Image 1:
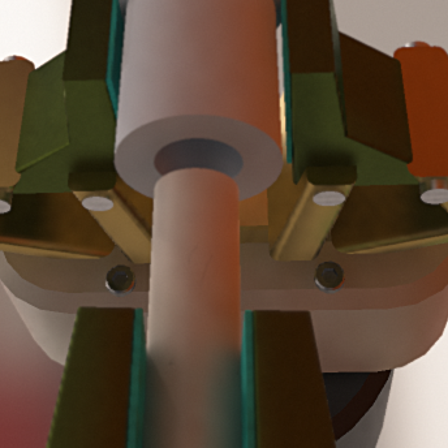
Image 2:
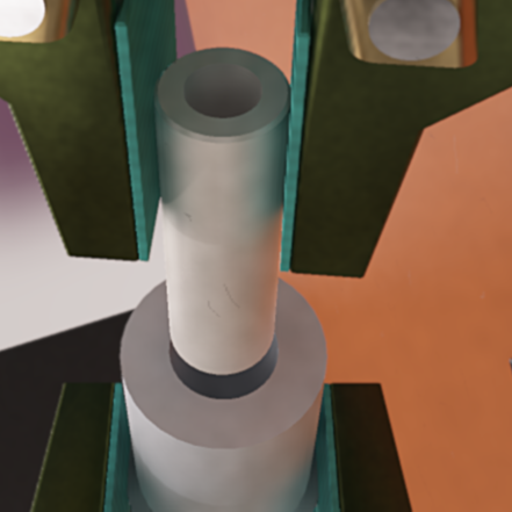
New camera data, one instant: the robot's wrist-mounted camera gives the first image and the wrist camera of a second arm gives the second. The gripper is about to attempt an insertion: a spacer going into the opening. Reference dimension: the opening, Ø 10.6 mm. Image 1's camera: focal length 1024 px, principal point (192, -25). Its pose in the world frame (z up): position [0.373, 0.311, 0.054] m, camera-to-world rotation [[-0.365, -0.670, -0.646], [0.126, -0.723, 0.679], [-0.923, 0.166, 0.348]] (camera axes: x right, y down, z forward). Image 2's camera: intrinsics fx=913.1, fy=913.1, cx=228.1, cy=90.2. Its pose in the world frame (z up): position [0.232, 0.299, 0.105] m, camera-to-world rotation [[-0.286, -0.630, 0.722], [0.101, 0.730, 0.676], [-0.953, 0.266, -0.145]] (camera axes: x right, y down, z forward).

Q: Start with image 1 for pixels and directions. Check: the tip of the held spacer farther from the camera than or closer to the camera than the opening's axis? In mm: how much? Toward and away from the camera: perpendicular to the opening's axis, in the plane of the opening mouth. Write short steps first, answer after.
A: Image 1: tip at (196, 190), opening at (198, 163)
Image 2: tip at (222, 326), opening at (223, 348)
Let g be the gap along the axis, d the offset away from image 1's camera, and s the offset to the right in image 1
s ≈ -0.2 mm
In image 1 it looks 3.2 mm out along the axis: 0.84 g + 0.54 d = 3.2
In image 2 it looks 2.0 mm out along the axis: 0.51 g - 0.86 d - 0.08 s = 2.0
Solving: g = 3.8 mm, d = 0.0 mm
Answer: 0.0 mm

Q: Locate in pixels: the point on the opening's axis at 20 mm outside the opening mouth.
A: (195, 326)

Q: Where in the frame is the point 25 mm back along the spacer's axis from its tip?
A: (192, 412)

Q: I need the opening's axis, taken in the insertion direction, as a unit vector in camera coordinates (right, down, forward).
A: [0.02, -0.73, 0.68]

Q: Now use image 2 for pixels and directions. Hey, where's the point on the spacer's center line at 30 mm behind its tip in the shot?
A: (222, 98)

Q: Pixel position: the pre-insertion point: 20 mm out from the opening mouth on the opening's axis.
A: (224, 219)

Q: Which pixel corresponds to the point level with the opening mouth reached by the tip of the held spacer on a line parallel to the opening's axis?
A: (222, 348)

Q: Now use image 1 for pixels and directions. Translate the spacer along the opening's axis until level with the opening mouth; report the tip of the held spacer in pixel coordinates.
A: (197, 162)
